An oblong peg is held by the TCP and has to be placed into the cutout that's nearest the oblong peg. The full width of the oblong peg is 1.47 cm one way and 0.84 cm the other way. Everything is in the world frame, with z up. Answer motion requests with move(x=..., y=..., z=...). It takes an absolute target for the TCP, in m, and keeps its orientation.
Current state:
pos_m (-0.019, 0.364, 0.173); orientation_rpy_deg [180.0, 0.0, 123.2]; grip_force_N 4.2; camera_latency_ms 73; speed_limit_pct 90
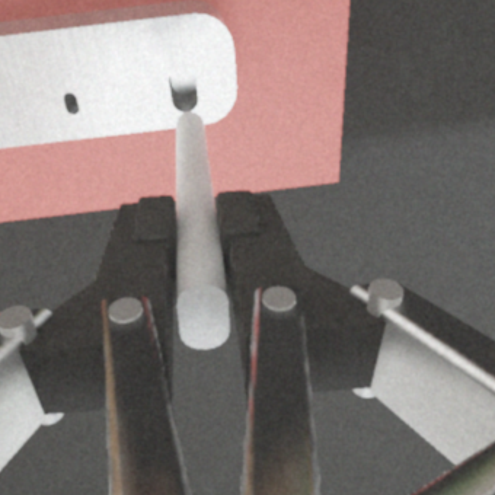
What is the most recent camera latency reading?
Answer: 73 ms
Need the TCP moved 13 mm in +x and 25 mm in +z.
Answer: move(x=-0.006, y=0.364, z=0.198)
